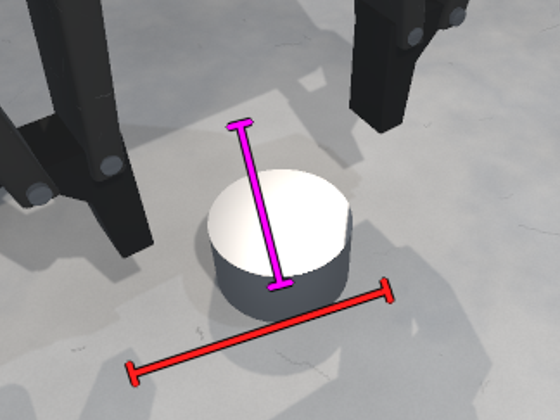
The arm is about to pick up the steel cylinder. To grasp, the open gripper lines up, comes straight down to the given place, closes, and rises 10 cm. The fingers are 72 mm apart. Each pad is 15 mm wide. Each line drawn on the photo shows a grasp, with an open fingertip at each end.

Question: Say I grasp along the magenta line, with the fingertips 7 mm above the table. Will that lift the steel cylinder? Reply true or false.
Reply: false
